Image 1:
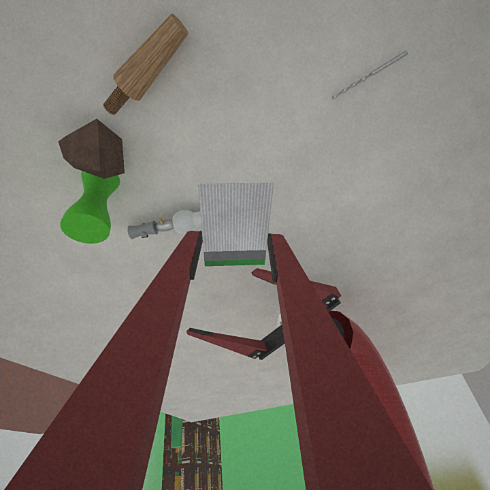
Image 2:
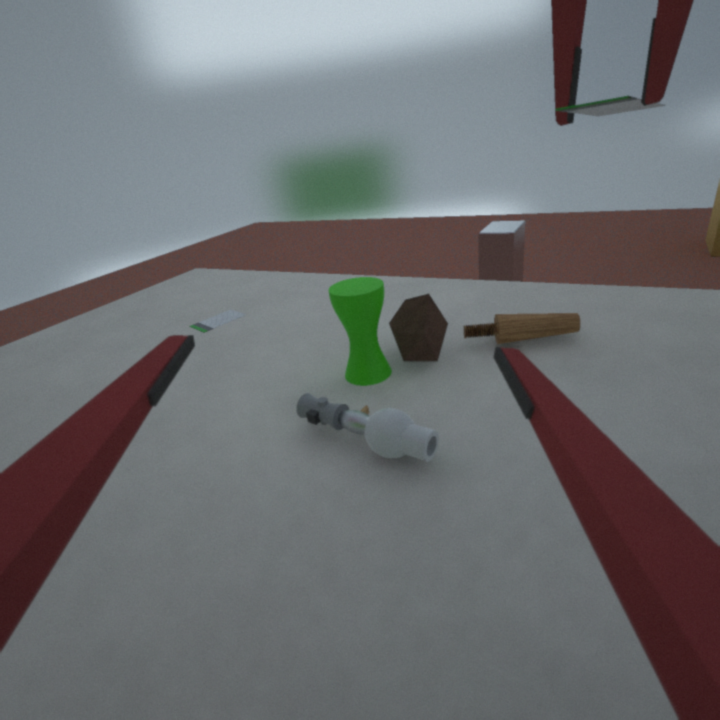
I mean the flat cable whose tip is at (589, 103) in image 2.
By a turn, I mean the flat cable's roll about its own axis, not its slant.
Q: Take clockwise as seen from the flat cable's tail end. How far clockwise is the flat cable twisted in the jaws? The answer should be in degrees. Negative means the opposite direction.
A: -4.5

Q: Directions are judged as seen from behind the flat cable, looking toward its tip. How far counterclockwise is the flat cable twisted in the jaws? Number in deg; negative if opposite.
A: 4.5

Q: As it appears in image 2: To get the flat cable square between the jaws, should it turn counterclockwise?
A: yes
